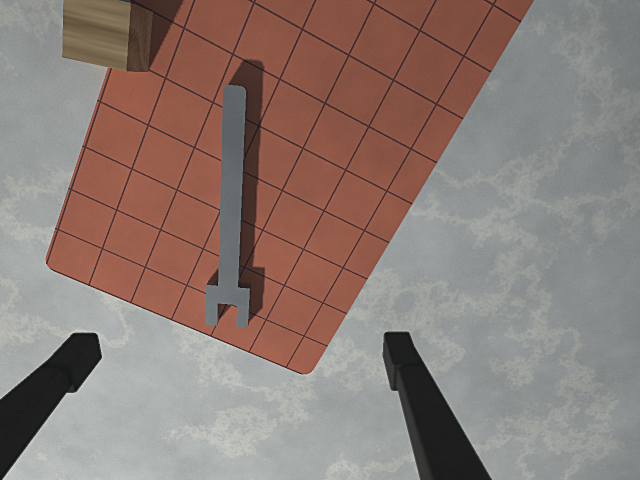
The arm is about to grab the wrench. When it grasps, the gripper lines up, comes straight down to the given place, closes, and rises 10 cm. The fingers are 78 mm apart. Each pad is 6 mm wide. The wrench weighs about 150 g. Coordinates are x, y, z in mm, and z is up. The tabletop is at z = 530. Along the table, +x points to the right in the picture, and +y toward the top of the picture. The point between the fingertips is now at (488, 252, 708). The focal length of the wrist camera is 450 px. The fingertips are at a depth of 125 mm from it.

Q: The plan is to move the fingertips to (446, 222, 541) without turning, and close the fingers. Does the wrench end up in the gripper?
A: No.
